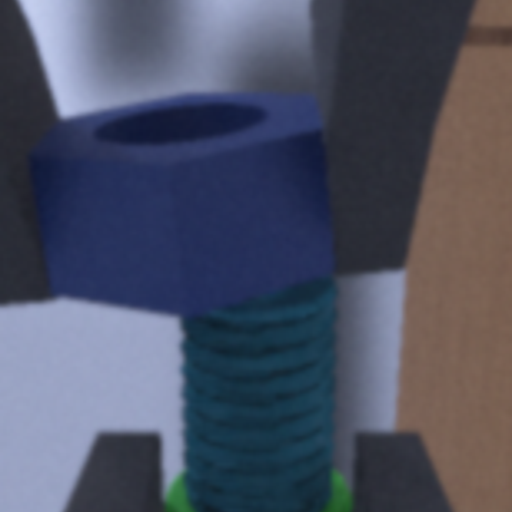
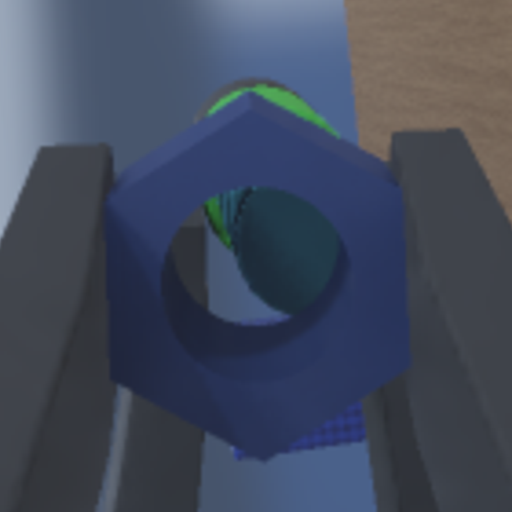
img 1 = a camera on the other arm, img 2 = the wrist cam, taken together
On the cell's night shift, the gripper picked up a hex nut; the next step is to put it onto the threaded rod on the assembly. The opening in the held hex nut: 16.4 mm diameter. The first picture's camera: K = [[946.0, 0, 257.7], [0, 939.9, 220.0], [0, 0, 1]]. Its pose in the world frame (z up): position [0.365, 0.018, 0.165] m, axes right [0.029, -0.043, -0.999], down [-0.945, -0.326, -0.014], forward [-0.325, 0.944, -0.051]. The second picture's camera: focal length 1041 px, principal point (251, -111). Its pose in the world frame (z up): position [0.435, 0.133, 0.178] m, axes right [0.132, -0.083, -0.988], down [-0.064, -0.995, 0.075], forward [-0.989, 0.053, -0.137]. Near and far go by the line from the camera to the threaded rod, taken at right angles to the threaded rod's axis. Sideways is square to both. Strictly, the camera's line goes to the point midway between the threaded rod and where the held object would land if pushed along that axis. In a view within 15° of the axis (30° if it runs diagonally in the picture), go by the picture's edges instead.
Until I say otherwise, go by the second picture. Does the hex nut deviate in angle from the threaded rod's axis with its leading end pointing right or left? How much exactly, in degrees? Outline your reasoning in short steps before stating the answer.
Leading end at (255, 240)
10 mm back along its center line: (256, 271)
If it were straight, that would be at (267, 271)
The difference has a component of 9.8 px left
At about 11.39 px/mm, that's 9.8 / 11.39 = 0.9 mm
Its tail end leans asin(0.9 / 10) = 5° that way, so its leading end points right
=> 5 degrees right
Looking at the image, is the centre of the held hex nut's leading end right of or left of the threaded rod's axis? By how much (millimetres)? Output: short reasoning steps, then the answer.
Leading end at (255, 240), threaded rod at (311, 241)
Gap along the axis ≈ 1.9 mm
Pushed straight on, it lands at (253, 235)
Its miss has a component of 49.5 px left
Scale that way ≈ 10.03 px/mm
Offset = 49.5 / 10.03 = 4.9 mm
=> 4.9 mm left
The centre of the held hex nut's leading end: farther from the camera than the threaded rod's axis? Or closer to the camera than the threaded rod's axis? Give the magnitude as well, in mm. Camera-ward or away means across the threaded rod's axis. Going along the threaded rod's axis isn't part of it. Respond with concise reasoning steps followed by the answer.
The second picture: leading end at (255, 240), threaded rod at (311, 241)
The first picture: leading end at (198, 257), threaded rod at (258, 279)
Let g be the gap along the axis, d the offset away from the second picture's camera, and s the offset to the right in the second picture
s ≈ -4.9 mm
In the second picture it looks -2.9 mm out along the axis: 0.3 g + 0.95 d + 0.07 s = -2.9
In the first picture it looks 2.2 mm out along the axis: 0.92 g - 0.35 d + 0.16 s = 2.2
Solving: g = 2.0 mm, d = -3.3 mm
=> 3.3 mm closer
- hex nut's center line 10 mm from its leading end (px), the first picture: (185, 159)
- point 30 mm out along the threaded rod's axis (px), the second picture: (378, 355)
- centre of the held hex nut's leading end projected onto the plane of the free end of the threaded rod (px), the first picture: (198, 275)
